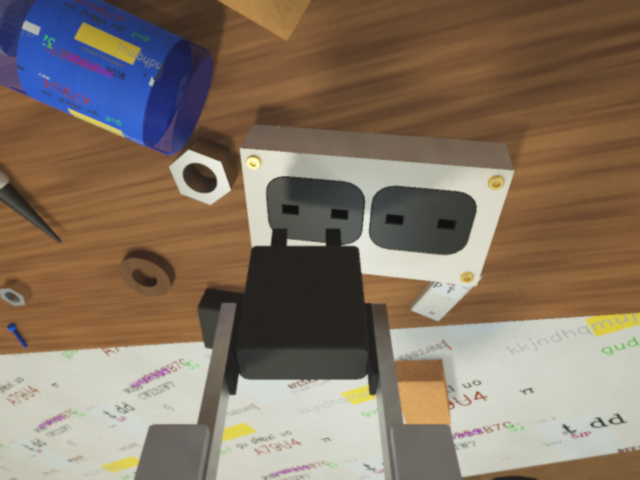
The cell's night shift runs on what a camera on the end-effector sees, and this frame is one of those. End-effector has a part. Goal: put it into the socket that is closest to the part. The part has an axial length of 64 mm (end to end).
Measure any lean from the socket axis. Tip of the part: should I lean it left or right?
Right.

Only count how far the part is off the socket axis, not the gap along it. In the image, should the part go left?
No

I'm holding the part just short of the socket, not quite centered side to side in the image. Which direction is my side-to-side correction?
Rightward.
